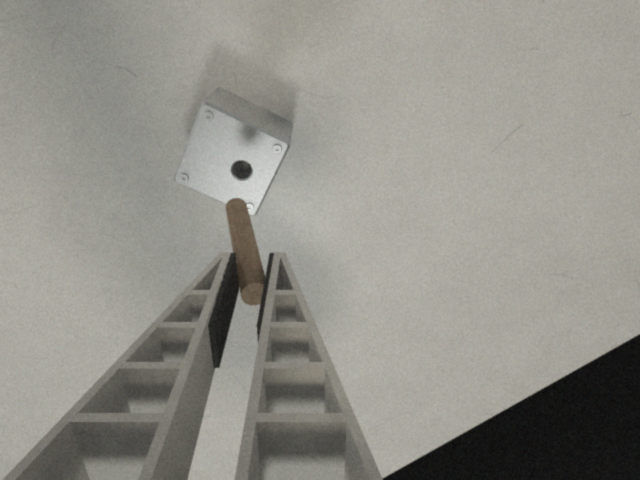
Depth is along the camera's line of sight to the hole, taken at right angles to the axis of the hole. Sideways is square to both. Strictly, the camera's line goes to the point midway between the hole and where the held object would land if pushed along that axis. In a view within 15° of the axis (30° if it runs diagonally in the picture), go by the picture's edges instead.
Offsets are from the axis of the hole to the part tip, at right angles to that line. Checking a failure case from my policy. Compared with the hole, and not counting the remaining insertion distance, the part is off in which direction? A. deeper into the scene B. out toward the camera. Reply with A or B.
A

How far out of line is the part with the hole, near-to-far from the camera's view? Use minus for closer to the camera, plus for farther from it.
+1.7 mm

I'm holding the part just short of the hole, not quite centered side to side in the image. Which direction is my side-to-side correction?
Leftward.

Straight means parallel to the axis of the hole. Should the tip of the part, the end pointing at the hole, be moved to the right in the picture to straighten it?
Yes
